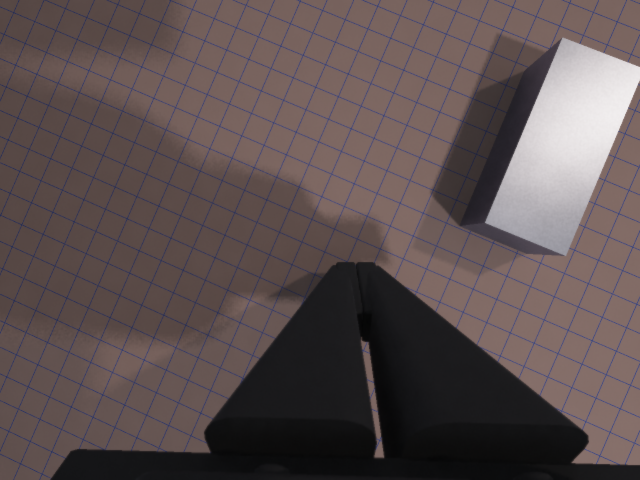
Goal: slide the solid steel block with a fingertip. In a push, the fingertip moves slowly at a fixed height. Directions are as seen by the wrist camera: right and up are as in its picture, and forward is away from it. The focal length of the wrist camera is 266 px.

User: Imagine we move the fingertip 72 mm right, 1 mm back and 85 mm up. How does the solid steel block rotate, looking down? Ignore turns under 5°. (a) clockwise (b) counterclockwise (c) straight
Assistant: a
